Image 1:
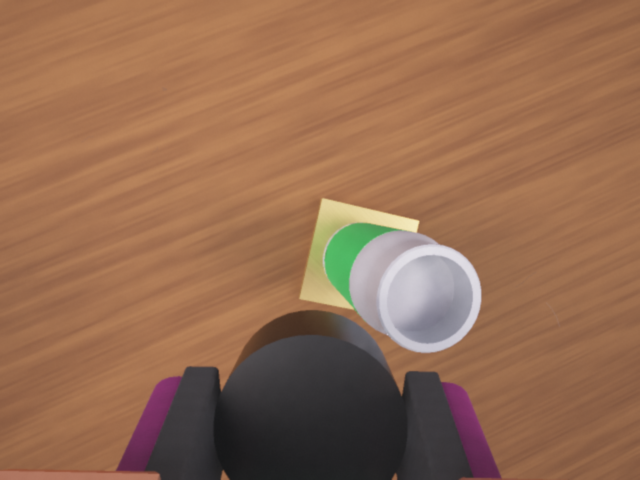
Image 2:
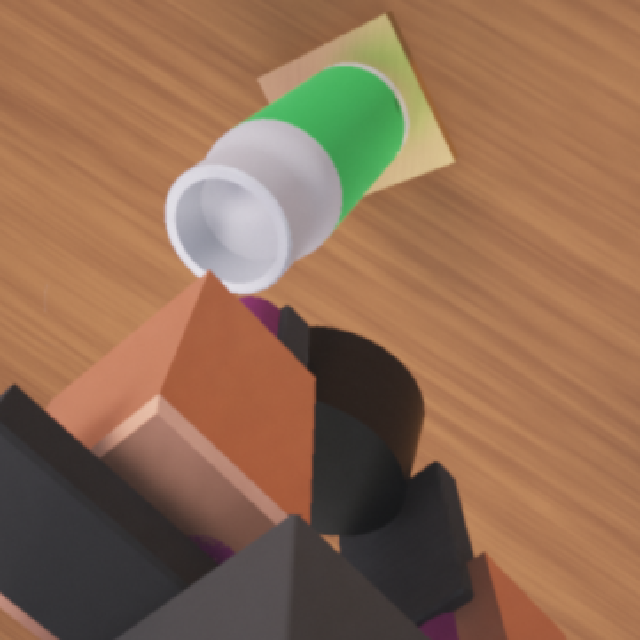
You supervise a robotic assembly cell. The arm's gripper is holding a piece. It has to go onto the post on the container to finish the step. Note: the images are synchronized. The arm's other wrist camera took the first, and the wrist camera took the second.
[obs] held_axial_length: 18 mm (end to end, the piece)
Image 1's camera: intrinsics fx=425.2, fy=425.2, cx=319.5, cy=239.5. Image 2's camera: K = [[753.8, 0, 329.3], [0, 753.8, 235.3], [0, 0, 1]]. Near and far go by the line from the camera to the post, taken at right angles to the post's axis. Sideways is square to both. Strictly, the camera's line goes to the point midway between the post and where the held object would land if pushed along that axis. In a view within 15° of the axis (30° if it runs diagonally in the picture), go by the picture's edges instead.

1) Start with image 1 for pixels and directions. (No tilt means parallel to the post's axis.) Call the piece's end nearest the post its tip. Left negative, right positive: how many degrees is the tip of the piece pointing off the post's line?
7.9°

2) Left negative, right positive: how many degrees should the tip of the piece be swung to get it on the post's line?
-7.9°

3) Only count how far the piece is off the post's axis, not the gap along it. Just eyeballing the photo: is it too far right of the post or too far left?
It's too far left.

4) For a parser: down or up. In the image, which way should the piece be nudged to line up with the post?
up
